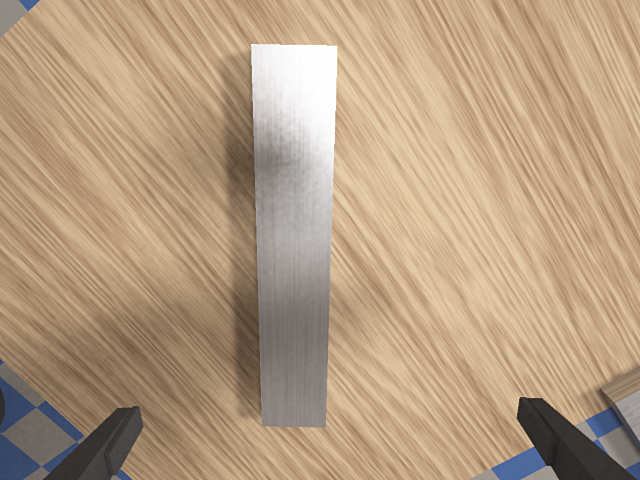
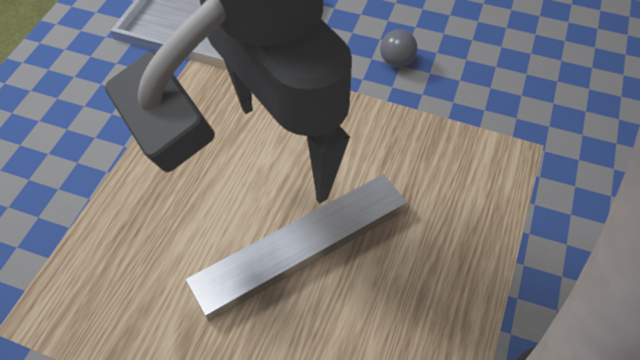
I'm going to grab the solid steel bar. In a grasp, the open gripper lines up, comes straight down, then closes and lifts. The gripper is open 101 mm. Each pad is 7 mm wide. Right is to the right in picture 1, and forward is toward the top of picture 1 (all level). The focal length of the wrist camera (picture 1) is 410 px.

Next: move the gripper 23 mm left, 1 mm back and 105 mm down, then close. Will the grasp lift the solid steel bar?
No
